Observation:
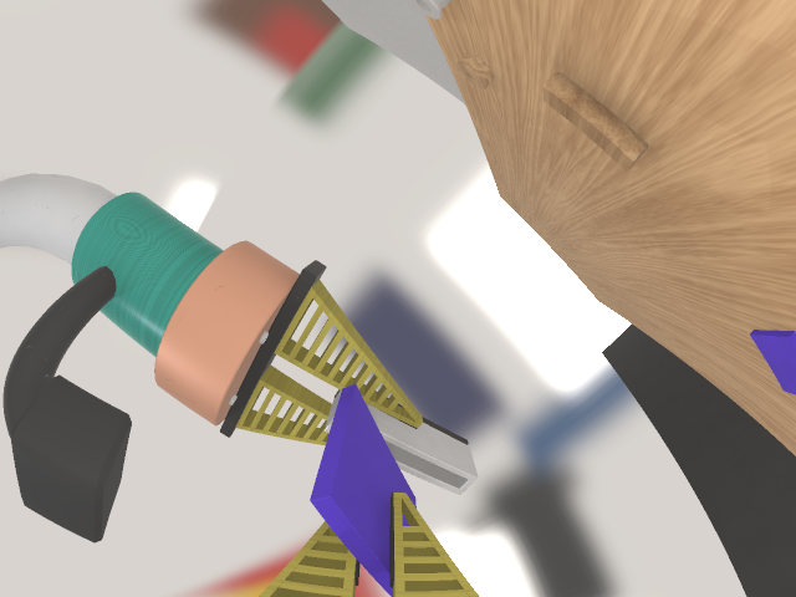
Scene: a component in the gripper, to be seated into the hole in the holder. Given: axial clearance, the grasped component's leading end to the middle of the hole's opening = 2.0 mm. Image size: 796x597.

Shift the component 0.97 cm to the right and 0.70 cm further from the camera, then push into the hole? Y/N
No. Tilt the component's rear end 2° further from the camera, pivoting on its leading end. Roll it 35° anticlockwise, as seen from its rear end. Then make that move, and slide it straight in.
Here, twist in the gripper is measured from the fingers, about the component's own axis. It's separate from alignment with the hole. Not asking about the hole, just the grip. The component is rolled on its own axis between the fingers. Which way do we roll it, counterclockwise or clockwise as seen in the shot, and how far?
Clockwise, 25°
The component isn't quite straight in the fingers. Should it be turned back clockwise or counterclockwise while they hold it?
It should be turned back clockwise, 25 degrees.
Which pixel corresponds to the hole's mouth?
(405, 458)
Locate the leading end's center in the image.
(382, 449)
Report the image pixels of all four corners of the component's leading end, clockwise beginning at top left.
(342, 388), (356, 383), (415, 497), (404, 500)
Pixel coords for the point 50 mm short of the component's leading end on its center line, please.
(377, 544)
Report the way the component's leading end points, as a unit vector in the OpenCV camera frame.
[-0.02, -0.23, 0.97]
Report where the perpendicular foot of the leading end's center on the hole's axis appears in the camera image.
(405, 461)
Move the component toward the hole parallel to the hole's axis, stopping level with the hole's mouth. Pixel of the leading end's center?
(382, 446)
